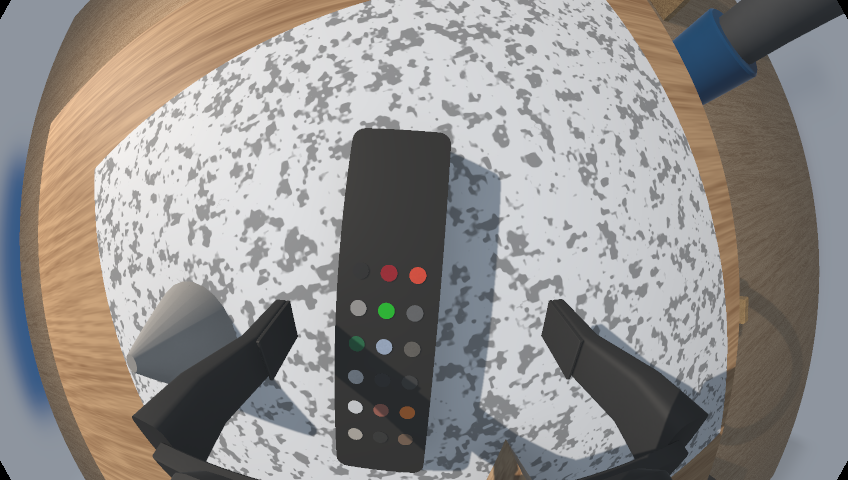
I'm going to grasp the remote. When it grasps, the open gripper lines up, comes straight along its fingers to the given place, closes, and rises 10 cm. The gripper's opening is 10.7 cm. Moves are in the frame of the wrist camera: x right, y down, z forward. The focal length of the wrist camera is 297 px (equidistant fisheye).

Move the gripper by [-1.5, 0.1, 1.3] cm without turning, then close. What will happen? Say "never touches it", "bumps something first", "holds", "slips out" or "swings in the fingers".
holds
